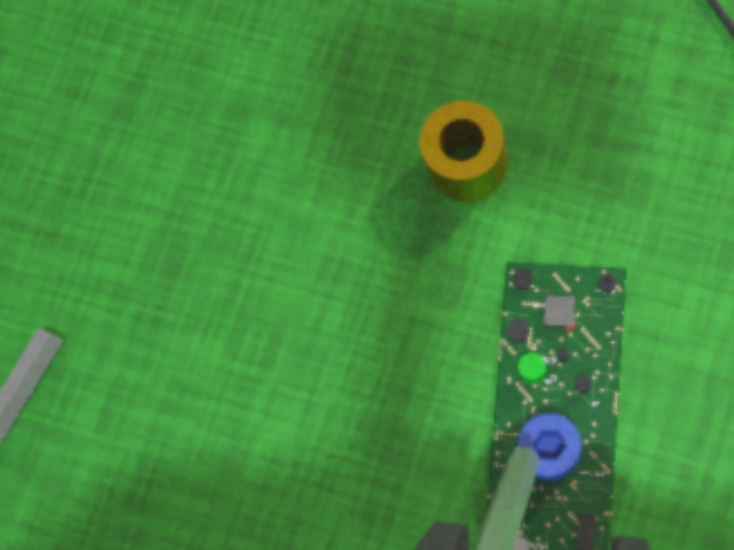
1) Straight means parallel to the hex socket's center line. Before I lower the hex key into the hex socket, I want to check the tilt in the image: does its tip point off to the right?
Yes
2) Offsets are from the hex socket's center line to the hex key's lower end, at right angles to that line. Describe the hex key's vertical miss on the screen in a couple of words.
Too far down
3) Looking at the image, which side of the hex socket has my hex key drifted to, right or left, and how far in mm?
Left, 6.1 mm
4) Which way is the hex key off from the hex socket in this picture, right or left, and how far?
Left, 6.1 mm
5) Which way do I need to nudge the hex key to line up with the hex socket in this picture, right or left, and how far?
Right, 6.1 mm
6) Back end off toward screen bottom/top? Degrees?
Toward screen bottom, 32°
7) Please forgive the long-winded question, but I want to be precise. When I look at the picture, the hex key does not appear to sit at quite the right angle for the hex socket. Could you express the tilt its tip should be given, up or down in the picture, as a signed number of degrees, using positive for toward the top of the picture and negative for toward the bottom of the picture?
-32°
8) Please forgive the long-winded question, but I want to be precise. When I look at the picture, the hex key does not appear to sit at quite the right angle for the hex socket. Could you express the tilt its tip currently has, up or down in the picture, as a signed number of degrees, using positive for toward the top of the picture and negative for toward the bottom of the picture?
+32°
